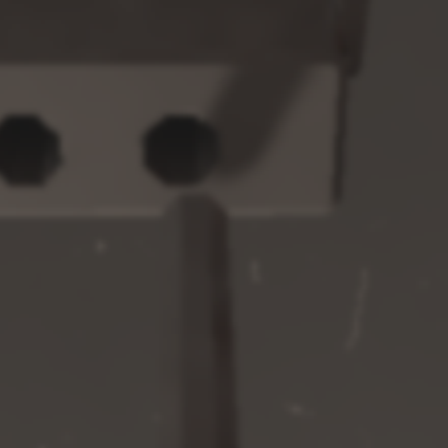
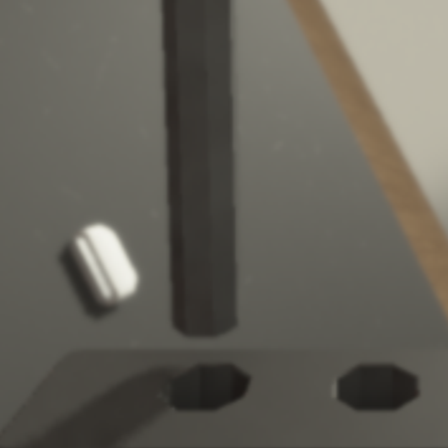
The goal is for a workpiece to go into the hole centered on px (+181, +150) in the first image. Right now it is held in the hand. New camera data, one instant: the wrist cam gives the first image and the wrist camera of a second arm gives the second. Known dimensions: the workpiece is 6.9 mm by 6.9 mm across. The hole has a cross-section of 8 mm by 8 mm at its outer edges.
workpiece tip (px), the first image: (194, 222)
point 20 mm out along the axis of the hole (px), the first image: (181, 240)
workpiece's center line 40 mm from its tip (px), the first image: (197, 415)
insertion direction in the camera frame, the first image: [-0.01, -0.64, 0.77]
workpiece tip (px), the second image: (207, 322)
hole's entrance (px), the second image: (206, 386)
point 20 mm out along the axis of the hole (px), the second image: (203, 186)
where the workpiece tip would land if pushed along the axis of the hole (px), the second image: (208, 350)
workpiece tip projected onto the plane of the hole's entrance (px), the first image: (194, 208)

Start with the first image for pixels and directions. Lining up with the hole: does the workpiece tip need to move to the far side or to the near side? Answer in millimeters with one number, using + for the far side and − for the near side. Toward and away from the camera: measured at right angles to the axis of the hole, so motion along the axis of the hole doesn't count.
-6.8

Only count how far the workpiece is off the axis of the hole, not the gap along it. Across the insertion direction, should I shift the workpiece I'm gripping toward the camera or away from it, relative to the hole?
I should shift it toward the camera.

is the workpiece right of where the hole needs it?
yes

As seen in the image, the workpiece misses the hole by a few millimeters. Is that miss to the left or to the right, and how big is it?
To the right, 1.4 mm

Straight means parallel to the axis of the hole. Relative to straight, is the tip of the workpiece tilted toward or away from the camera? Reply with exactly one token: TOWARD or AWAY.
AWAY

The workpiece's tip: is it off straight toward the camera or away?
Away, by 3°.
